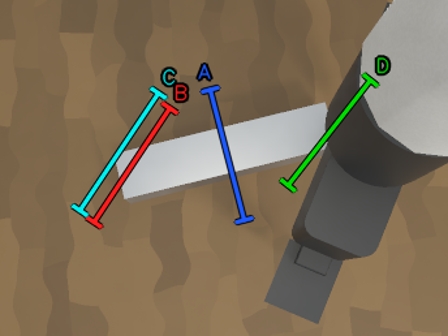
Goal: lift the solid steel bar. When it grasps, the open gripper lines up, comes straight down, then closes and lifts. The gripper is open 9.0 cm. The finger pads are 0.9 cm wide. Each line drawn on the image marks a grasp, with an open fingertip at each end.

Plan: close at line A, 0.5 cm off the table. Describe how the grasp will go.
It's held firmly, and lifts cleanly.
